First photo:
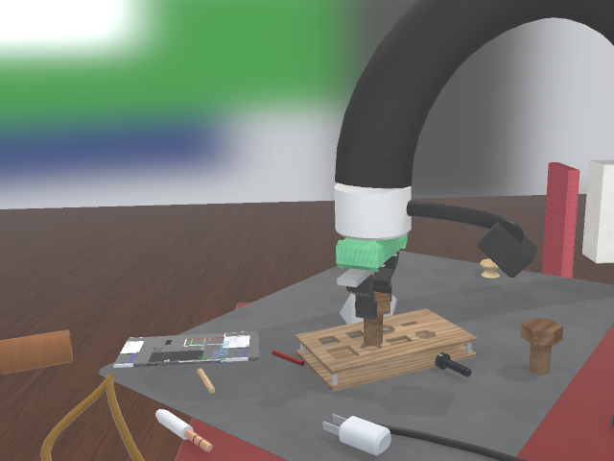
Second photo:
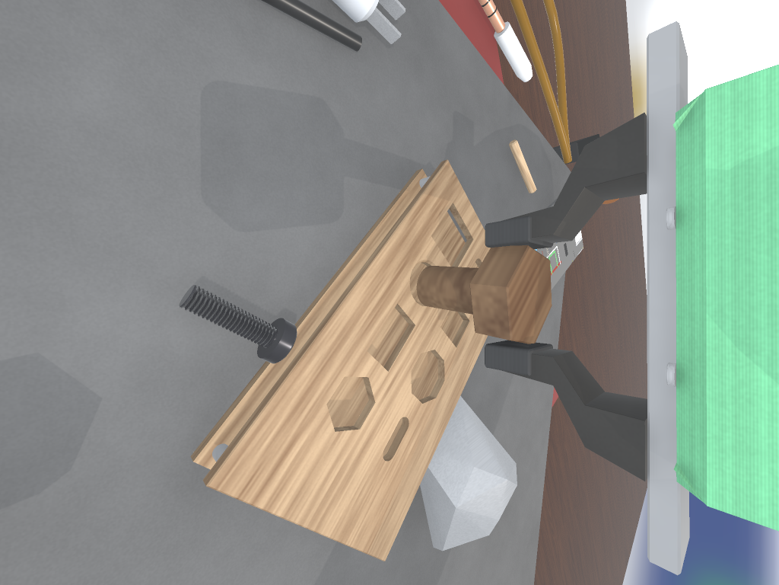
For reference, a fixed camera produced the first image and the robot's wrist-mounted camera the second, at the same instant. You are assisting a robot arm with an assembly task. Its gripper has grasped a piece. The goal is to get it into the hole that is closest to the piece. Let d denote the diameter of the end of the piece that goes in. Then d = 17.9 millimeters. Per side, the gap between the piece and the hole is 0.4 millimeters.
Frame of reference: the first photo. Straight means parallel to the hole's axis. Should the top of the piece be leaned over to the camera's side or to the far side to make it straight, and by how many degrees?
To the camera's side, 5 degrees.
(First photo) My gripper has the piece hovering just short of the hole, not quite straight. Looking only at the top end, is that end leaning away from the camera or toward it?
Away from the camera.
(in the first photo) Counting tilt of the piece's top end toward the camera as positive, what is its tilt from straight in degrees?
-5°
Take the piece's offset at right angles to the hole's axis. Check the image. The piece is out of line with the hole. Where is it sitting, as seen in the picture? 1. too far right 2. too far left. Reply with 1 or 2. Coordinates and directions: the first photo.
1
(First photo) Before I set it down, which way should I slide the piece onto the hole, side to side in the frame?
Left
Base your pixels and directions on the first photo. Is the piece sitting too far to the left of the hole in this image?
No
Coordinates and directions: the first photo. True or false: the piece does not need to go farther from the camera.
True
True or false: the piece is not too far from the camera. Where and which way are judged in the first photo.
False
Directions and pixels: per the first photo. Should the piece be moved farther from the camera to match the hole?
No
